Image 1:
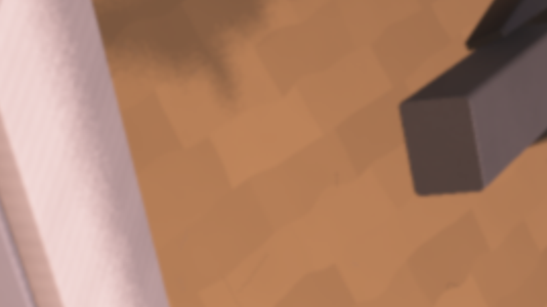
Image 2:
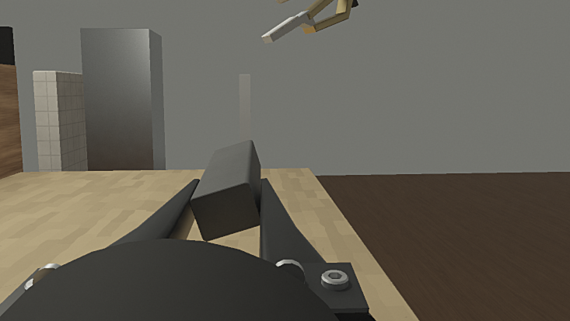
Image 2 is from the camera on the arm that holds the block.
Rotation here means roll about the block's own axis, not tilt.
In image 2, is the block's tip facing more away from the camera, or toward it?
Away
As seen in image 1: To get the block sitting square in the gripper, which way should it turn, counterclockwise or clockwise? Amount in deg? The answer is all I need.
17 degrees counterclockwise
